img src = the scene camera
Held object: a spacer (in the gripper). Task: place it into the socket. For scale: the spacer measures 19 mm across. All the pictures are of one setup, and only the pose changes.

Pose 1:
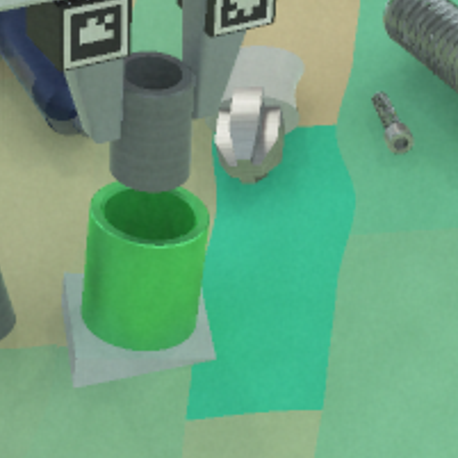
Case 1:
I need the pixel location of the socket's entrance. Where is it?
(150, 211)

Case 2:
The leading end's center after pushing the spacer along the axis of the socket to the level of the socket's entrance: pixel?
(146, 206)

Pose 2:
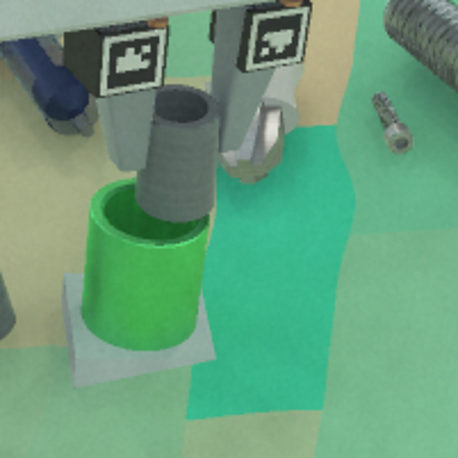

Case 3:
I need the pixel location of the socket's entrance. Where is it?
(150, 211)

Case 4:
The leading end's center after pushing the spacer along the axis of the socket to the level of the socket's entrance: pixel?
(174, 204)

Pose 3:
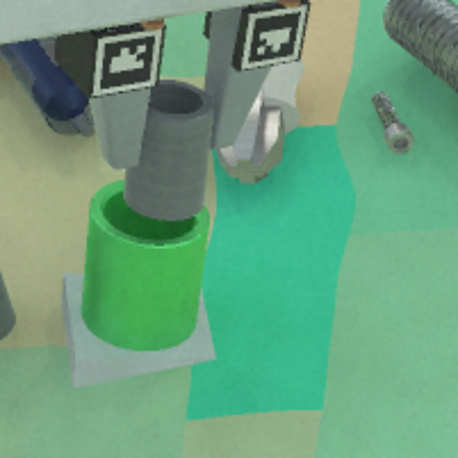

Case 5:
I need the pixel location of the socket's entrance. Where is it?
(150, 211)

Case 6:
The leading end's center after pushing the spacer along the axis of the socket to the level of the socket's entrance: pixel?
(161, 225)

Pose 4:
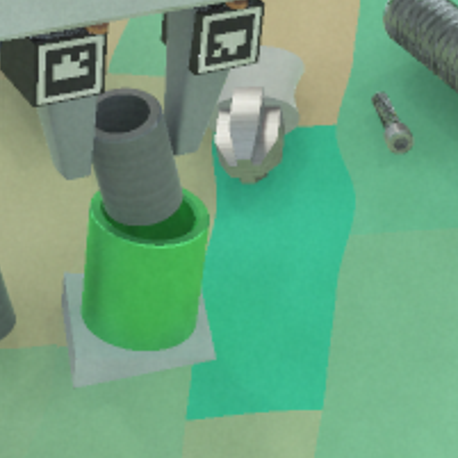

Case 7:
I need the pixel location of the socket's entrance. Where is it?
(150, 211)

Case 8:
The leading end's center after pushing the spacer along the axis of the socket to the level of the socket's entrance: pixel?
(142, 208)

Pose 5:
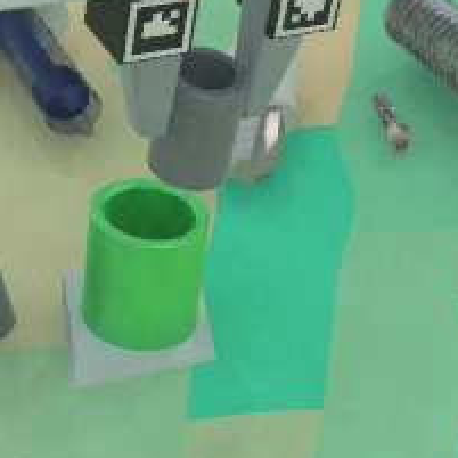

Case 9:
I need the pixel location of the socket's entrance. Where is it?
(150, 211)

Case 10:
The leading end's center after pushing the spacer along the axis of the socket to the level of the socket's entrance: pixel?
(178, 243)

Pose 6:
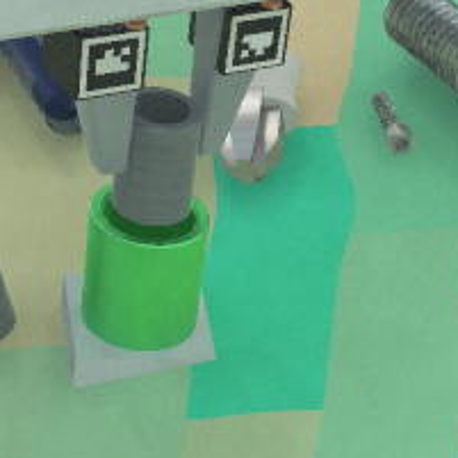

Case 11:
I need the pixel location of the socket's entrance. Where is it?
(150, 211)

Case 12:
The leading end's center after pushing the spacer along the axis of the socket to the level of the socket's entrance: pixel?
(150, 211)

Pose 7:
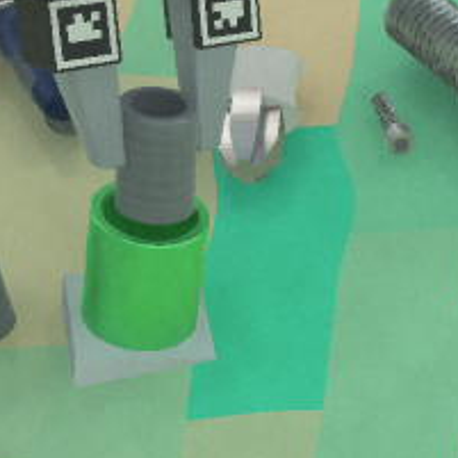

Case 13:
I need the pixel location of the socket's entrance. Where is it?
(150, 211)

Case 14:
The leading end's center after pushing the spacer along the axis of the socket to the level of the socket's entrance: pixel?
(154, 209)

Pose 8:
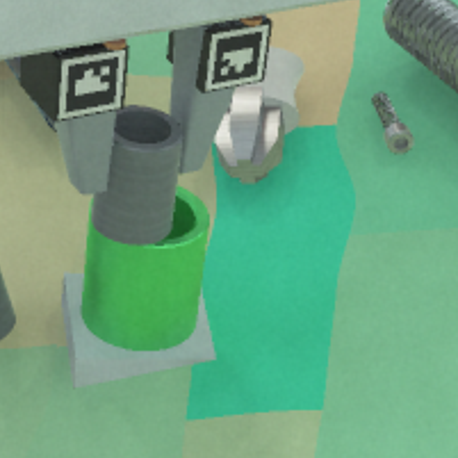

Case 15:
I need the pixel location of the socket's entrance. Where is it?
(150, 211)

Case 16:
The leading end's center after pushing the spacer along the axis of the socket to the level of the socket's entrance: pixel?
(131, 221)
